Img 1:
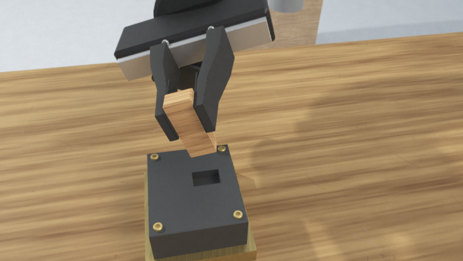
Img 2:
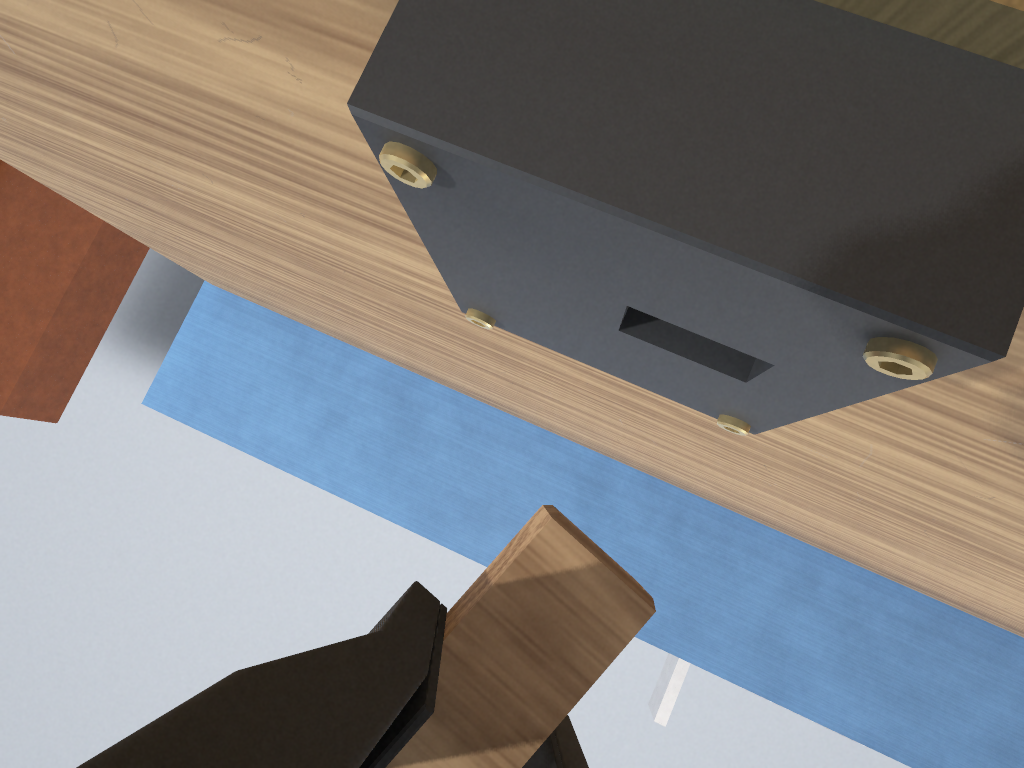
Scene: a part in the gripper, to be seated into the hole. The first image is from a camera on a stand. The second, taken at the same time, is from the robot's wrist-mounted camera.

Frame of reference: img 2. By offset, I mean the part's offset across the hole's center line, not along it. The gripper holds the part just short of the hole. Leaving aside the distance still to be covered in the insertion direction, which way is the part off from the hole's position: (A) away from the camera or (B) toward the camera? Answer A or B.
A
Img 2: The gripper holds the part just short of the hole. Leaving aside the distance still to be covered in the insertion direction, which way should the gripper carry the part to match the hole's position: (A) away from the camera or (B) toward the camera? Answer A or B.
B
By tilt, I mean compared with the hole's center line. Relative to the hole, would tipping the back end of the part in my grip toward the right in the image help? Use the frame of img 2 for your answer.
Yes
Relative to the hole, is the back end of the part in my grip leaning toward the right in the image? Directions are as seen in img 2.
No
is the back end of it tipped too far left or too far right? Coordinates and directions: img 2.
left
